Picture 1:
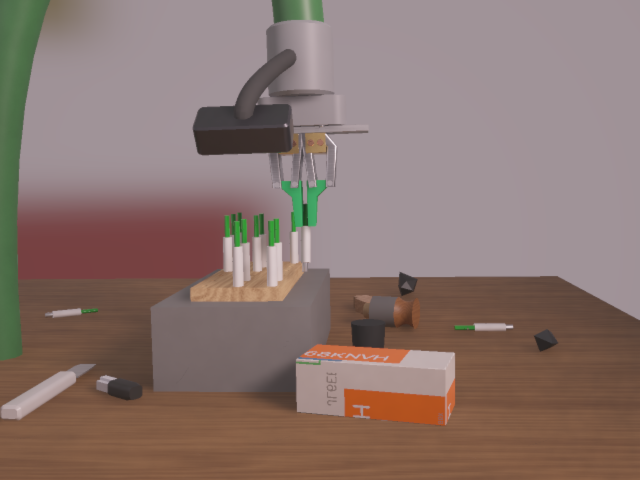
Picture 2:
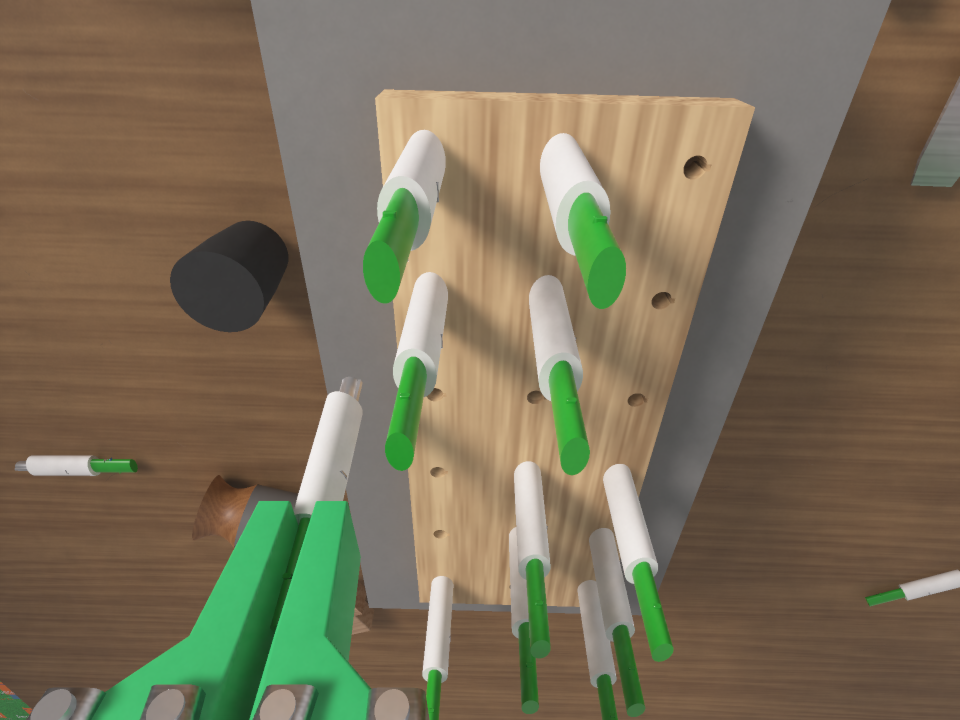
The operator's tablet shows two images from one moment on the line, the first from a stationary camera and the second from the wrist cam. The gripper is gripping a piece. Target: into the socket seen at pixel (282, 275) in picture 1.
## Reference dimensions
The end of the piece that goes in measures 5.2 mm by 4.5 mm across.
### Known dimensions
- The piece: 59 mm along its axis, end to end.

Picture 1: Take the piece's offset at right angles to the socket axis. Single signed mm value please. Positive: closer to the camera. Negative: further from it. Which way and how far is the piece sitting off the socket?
9
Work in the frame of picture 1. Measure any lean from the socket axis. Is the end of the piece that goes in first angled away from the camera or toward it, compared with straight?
toward
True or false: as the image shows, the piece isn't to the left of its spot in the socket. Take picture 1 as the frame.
True
